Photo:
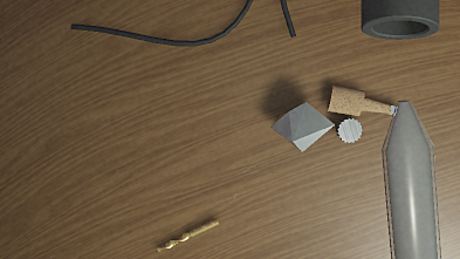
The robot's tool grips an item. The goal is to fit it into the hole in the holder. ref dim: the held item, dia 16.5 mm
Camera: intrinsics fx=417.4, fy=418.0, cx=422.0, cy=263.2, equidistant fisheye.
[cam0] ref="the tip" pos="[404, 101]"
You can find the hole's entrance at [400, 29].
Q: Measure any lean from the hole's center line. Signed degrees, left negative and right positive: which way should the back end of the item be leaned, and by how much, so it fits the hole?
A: -4°
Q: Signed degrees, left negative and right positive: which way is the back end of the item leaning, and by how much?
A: +4°
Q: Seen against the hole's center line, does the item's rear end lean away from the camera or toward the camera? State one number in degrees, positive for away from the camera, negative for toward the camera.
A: 0
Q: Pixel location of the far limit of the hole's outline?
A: [400, 36]
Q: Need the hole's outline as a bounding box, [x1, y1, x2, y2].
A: [372, 20, 427, 36]
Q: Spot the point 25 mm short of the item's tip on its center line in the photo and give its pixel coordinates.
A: [410, 178]
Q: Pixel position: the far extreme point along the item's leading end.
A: [404, 101]
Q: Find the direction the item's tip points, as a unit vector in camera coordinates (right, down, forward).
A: [-0.07, -0.97, -0.24]
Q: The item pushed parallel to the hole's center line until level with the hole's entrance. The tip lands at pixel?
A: [403, 27]
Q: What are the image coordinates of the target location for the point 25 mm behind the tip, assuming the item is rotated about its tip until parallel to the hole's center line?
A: [405, 178]
